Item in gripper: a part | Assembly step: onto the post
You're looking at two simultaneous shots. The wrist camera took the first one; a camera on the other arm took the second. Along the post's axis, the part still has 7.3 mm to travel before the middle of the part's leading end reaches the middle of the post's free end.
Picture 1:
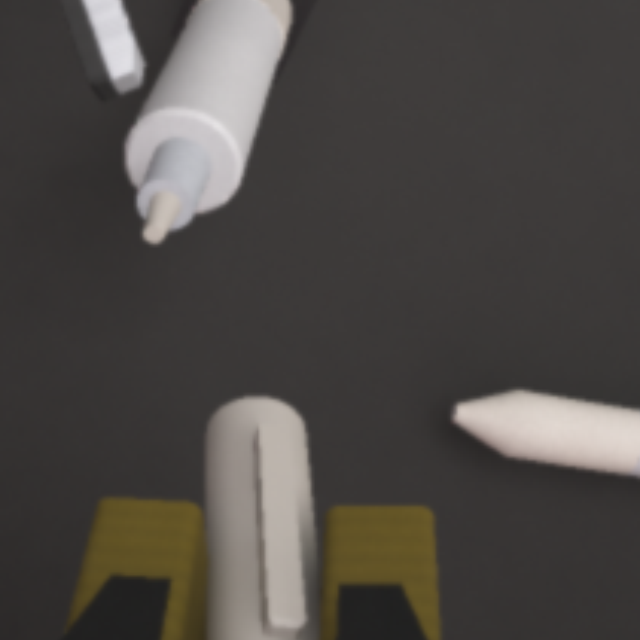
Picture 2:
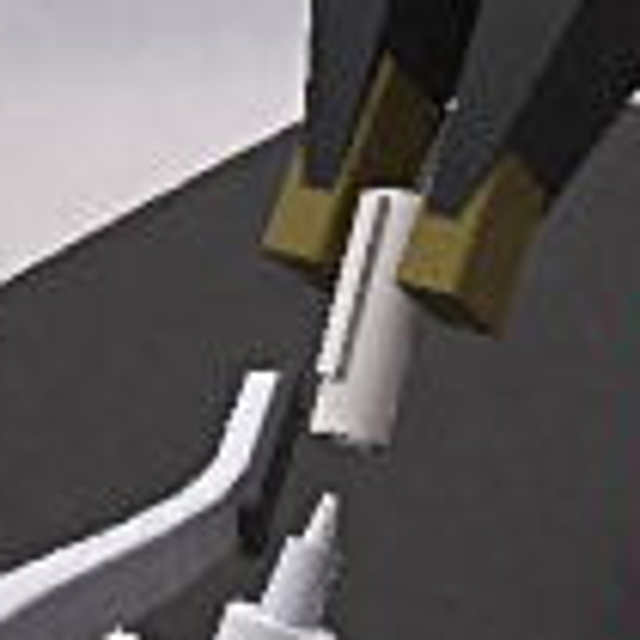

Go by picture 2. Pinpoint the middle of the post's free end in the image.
(334, 497)

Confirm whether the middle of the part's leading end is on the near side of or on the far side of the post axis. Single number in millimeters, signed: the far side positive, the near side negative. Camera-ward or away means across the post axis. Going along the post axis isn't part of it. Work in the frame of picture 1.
16

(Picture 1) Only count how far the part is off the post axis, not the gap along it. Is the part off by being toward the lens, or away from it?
Away from the lens, 16 mm.

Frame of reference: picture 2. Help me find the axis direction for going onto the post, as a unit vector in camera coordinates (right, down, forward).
[-0.36, 0.93, -0.11]

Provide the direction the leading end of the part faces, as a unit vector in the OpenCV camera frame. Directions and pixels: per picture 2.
[-0.22, 0.96, -0.18]

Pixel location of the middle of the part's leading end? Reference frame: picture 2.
(347, 441)

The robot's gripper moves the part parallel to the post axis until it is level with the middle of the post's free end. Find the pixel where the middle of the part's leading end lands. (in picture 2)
(327, 492)

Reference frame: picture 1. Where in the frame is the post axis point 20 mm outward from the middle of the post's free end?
(107, 349)

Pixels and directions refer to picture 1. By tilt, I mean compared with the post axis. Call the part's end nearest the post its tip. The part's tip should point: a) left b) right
b

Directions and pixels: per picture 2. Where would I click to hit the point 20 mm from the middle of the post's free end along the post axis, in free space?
(397, 336)

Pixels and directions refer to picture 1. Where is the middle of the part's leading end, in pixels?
(255, 432)

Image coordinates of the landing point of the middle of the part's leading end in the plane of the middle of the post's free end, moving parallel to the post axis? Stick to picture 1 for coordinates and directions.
(264, 389)

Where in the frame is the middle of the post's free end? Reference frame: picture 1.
(153, 234)

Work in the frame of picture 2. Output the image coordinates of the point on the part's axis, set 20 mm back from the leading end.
(383, 297)

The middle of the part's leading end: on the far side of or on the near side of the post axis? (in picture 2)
far side

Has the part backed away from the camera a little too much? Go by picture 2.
Yes
